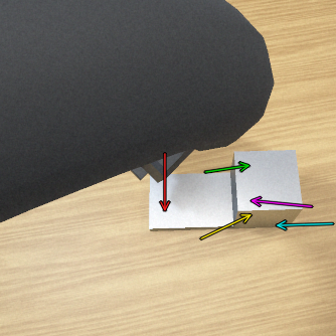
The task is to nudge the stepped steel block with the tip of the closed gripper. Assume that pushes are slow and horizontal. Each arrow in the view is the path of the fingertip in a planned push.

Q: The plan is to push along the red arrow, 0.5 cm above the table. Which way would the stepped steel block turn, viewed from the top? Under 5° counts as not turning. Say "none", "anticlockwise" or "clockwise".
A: anticlockwise
